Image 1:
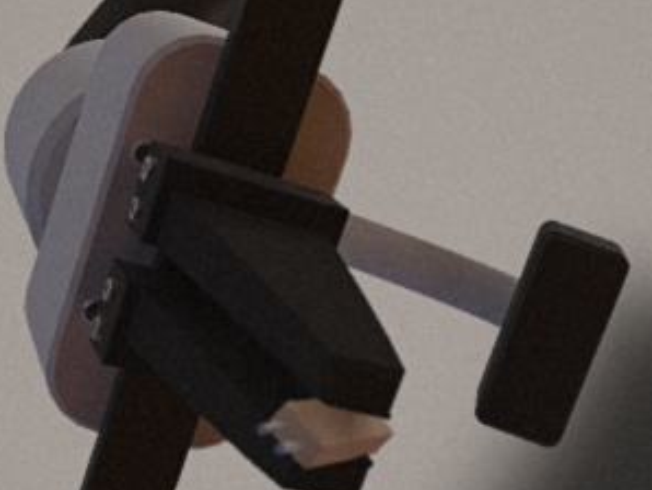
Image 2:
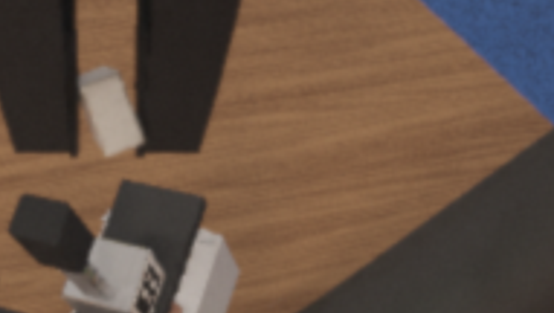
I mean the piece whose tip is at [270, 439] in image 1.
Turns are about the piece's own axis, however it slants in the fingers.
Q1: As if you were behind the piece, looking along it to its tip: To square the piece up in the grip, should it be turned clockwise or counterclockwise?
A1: Clockwise

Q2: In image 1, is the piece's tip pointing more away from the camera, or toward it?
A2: Toward

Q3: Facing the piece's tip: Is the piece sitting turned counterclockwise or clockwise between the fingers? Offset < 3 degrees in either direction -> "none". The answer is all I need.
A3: Clockwise

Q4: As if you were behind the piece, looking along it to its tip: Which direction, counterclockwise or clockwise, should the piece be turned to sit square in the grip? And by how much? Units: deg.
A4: 20.8 degrees clockwise
